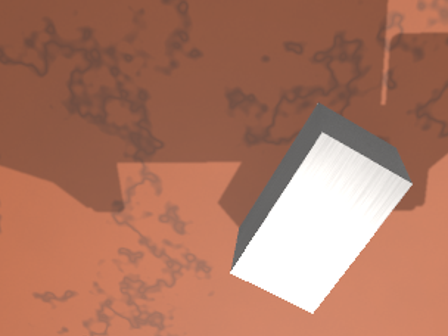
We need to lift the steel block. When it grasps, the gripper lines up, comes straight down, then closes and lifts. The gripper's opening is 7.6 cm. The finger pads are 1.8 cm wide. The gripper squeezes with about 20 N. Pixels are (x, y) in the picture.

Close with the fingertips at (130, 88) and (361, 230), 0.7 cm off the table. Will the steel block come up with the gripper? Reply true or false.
true
